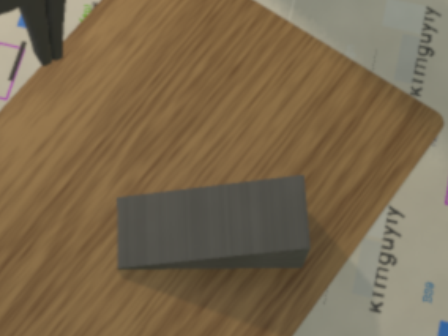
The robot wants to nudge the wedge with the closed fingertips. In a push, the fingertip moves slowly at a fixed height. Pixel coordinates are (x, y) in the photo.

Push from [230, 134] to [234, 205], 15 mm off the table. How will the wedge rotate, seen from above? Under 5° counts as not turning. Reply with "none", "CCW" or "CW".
none
